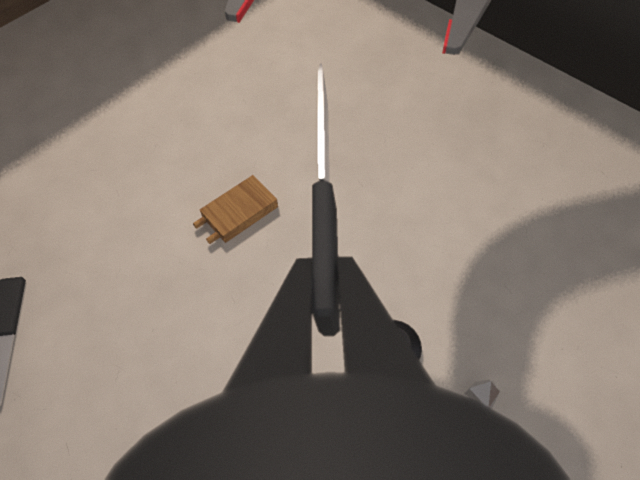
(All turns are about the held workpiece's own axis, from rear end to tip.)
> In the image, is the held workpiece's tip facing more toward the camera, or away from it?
Away

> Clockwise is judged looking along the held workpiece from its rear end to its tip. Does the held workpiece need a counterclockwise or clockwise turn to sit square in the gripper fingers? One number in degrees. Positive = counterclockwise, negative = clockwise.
-6

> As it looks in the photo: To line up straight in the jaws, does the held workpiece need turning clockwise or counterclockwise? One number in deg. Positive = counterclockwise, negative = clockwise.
-6
